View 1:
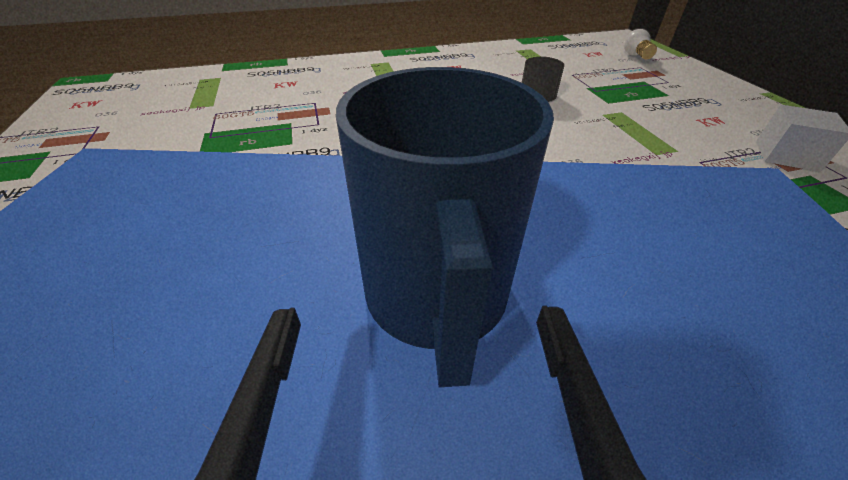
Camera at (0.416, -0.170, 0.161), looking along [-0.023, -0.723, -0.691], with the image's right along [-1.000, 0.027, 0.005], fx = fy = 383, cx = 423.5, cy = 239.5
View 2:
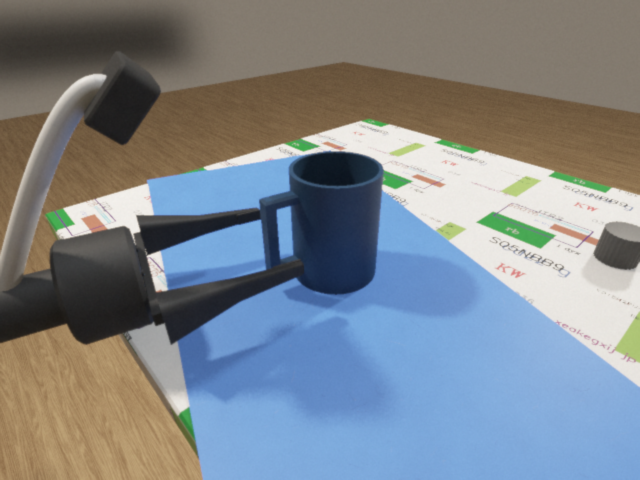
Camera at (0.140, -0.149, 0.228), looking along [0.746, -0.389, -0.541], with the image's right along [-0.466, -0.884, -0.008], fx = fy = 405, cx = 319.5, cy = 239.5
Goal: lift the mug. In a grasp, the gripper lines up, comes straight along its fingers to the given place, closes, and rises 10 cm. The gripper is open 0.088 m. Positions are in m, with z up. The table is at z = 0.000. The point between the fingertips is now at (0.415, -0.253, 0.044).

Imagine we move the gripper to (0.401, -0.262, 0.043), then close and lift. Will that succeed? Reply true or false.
true

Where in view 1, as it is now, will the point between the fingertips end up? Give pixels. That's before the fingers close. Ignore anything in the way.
(453, 295)

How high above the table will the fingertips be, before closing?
0.043 m
